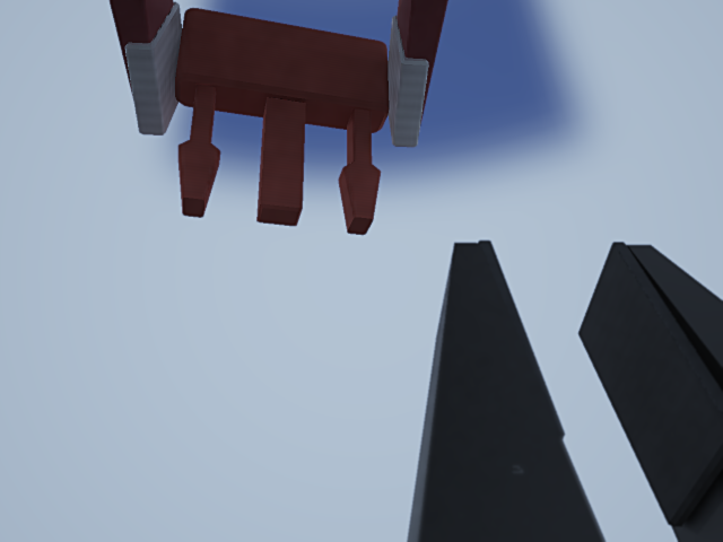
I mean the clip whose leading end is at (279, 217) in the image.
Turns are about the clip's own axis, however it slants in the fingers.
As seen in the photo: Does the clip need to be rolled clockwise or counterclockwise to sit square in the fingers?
Counterclockwise
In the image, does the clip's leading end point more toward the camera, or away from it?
Toward
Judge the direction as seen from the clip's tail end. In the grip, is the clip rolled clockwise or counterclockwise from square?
Counterclockwise
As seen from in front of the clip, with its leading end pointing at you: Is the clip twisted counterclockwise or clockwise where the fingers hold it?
Clockwise
